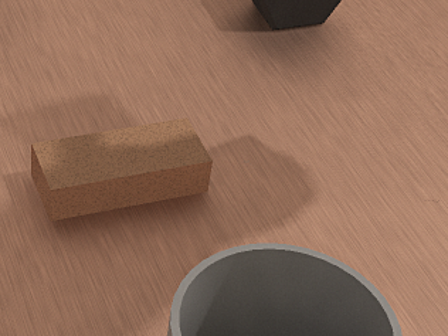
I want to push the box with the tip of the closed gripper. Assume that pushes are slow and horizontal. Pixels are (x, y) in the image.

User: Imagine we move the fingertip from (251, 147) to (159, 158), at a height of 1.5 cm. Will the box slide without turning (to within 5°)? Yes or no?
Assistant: Yes
